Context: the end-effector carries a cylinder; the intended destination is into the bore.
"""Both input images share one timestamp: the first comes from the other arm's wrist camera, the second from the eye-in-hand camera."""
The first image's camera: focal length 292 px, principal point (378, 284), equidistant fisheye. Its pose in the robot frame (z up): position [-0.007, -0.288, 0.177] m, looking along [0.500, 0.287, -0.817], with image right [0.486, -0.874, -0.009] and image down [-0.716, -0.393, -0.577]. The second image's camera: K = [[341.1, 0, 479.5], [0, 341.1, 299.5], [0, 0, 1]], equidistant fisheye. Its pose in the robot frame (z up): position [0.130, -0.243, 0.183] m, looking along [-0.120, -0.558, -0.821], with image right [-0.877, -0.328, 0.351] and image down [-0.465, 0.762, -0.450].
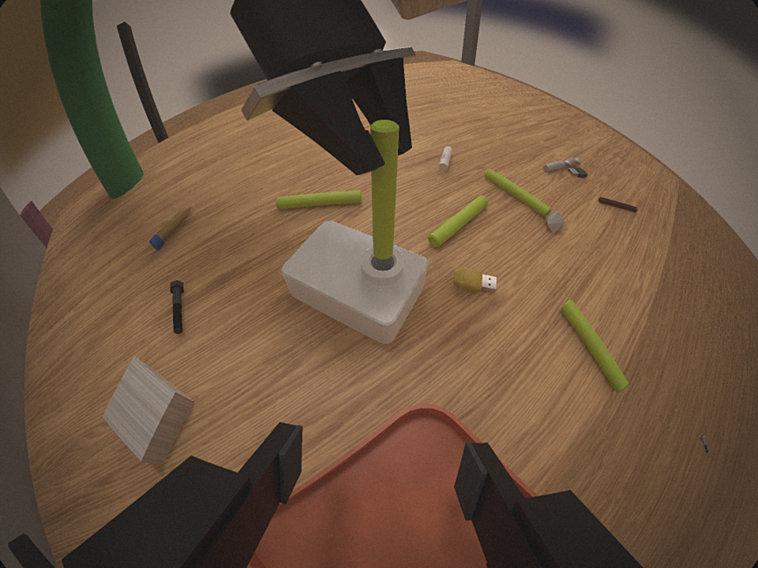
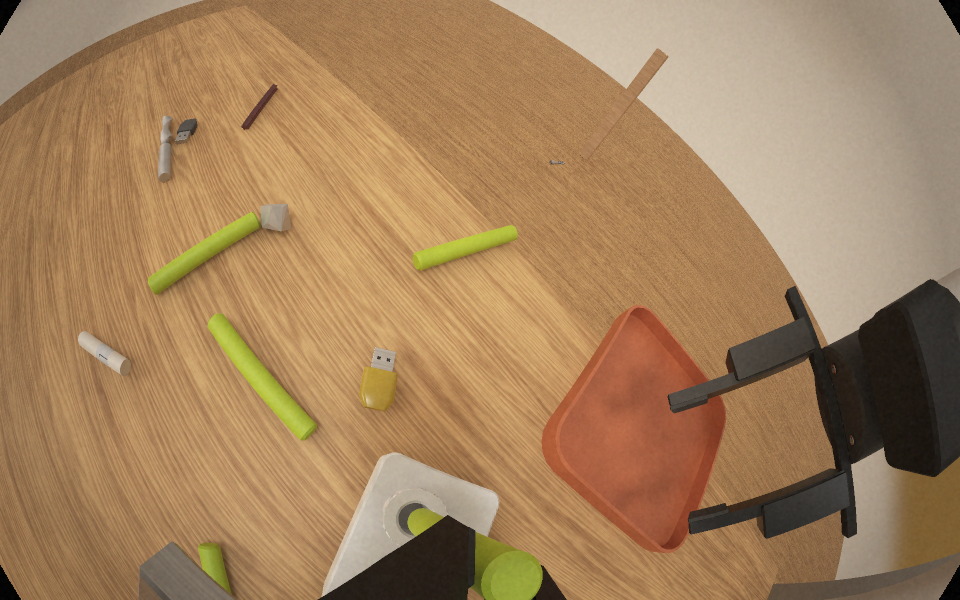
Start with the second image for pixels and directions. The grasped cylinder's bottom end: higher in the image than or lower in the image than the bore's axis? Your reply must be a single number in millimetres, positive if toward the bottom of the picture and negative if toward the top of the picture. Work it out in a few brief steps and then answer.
Tip at (422, 522), bore at (416, 519)
Gap along the axis ≈ 8.3 mm
Pushed straight in, it lands at (418, 519)
Its miss has a component of 0.8 px toward the top of the picture
Scale that way ≈ 2.23 px/mm
Offset = 0.8 / 2.23 = 0.4 mm
Answer: -0.4

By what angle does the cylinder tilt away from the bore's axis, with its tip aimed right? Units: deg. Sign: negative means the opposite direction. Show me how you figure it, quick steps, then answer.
Tip at (422, 522)
50 mm back along its center line: (460, 548)
If it were straight, that would be at (460, 549)
The difference has a component of 0.5 px left
At about 3.7 px/mm, that's 0.5 / 3.7 = 0.1 mm
Its rear end leans asin(0.1 / 50) = 0° that way
Answer: 0

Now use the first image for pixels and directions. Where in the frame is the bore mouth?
(382, 260)

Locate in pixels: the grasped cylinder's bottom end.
(383, 253)

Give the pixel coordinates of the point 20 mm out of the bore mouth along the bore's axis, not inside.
(382, 238)

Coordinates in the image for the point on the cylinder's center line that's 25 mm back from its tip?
(383, 222)

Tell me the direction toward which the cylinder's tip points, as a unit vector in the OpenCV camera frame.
[0.00, 0.58, 0.82]

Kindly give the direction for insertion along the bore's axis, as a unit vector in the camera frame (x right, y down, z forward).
[0.01, 0.58, 0.82]

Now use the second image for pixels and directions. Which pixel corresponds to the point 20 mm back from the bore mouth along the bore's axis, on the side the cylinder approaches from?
(426, 527)

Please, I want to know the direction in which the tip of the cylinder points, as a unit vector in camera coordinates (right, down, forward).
[-0.35, 0.46, 0.82]

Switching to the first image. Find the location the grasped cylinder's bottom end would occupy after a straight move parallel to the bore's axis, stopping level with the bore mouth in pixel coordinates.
(383, 261)
